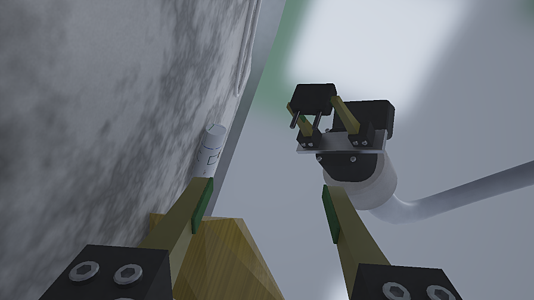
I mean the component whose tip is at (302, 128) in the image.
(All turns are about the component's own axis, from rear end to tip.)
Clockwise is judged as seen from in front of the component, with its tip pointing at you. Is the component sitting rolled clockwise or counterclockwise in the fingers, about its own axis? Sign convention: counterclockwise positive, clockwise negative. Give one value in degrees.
-10

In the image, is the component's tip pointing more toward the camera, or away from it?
toward

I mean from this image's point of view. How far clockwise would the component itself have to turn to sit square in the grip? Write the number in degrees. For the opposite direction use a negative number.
-10
